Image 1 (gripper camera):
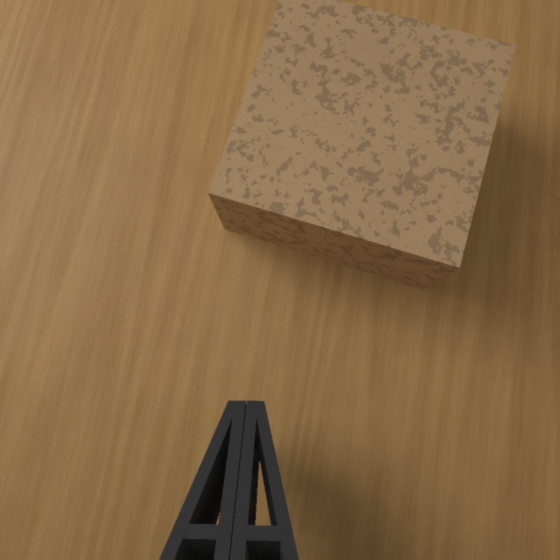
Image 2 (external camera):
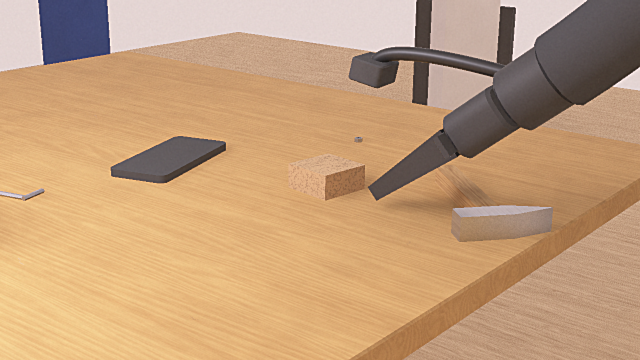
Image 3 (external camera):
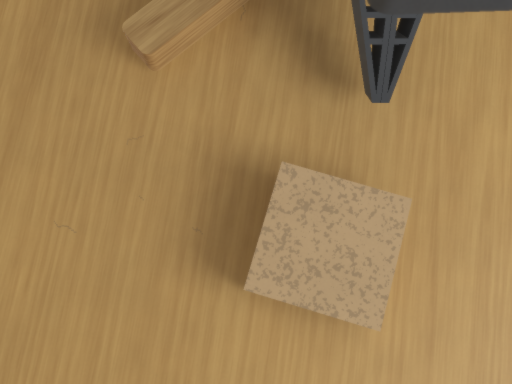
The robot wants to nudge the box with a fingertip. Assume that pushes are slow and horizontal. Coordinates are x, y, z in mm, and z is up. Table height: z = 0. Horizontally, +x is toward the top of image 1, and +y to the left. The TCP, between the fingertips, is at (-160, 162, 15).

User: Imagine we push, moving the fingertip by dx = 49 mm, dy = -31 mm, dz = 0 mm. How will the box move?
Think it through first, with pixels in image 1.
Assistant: The push goes from (248, 422) to (369, 223).
In image 1, it goes mostly up.
The center of mass is at (357, 145).
The push's line passes right of the center of mass.
Pushing up, right of the center of mass, turns it counterclockwise.
Answer: It slides, and turns counterclockwise by about 10° (seen from above).

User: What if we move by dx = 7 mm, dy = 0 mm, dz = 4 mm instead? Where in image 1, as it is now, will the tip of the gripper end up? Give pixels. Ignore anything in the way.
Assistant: (246, 394)

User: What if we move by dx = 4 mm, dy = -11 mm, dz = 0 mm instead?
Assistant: (292, 406)
